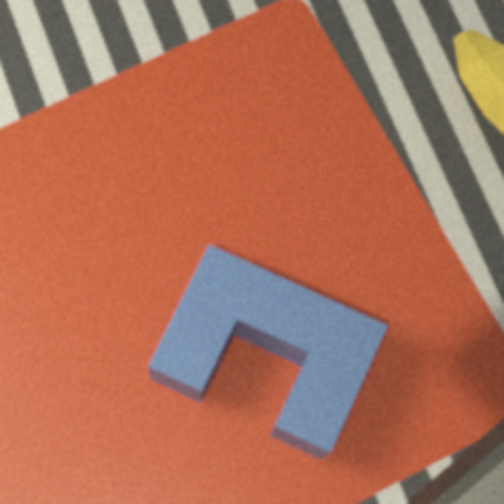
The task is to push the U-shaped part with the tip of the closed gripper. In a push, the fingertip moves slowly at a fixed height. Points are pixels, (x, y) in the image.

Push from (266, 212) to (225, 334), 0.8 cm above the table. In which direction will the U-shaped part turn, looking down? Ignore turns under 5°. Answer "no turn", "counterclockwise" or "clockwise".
counterclockwise

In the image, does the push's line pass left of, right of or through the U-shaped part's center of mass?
Left of it

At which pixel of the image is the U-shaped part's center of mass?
(269, 345)

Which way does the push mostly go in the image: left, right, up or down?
down
